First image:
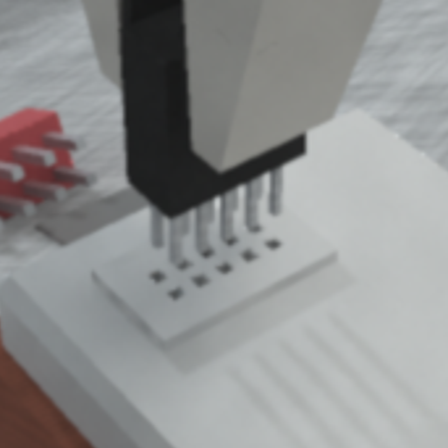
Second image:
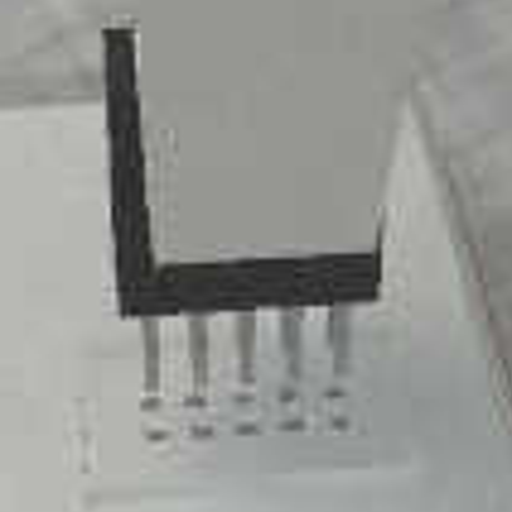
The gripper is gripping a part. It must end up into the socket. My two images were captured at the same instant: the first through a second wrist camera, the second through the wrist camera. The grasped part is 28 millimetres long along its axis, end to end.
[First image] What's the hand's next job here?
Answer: It's lined up and straight, so slide it straight in.
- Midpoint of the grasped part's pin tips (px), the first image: (217,228)
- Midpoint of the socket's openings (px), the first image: (216,259)
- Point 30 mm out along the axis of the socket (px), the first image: (216,37)
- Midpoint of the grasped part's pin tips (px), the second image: (244,365)
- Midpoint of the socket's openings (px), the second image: (246,410)
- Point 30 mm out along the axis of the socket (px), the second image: (245,82)
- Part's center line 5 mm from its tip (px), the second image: (244,314)
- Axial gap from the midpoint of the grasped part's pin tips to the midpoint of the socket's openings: 5 mm
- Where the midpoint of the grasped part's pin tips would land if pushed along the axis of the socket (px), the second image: (244,410)
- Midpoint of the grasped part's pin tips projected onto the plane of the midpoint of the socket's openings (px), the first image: (217,259)
